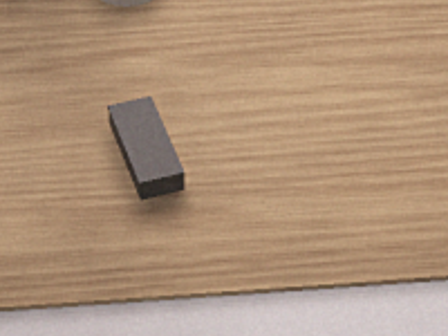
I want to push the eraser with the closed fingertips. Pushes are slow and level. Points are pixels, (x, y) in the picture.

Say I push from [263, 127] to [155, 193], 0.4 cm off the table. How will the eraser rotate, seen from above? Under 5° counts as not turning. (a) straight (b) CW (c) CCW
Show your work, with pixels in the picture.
In the picture, it goes mostly left.
The center of mass is at [146, 147].
The push's line passes below the center of mass.
Pushing left, below the center of mass, turns it clockwise.
Answer: b
